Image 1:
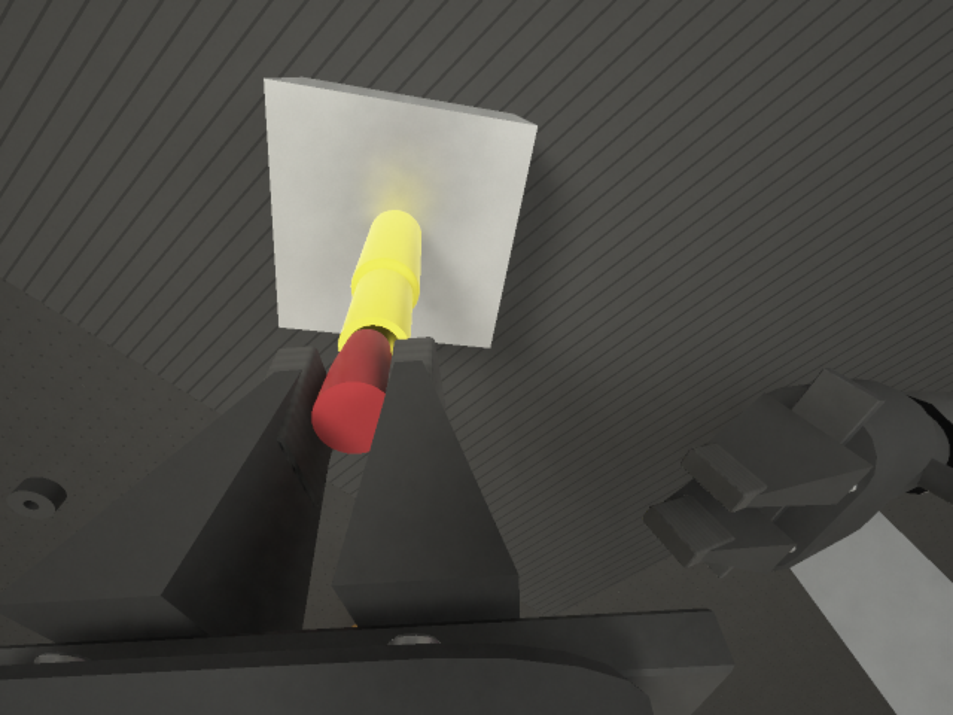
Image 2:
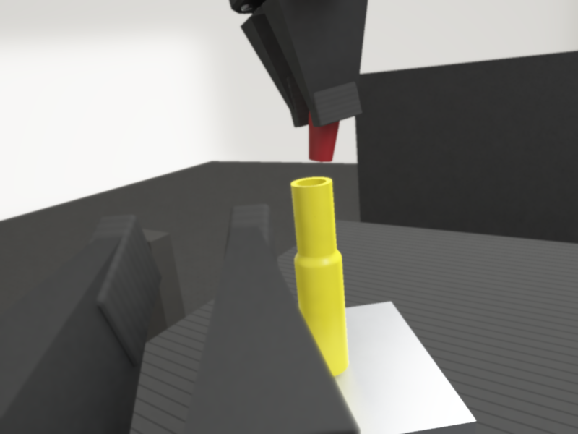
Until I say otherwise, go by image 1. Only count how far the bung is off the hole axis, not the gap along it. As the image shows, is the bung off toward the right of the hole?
No
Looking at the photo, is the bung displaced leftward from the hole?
Yes
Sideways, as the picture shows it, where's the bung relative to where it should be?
Too far left
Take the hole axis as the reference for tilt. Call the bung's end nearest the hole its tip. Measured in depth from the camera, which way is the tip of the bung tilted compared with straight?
Away from the camera
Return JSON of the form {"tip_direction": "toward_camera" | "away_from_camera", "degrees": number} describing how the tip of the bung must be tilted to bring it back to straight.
{"tip_direction": "toward_camera", "degrees": 10}
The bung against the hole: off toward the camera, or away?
toward the camera
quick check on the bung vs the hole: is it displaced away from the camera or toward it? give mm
toward the camera, 5.2 mm
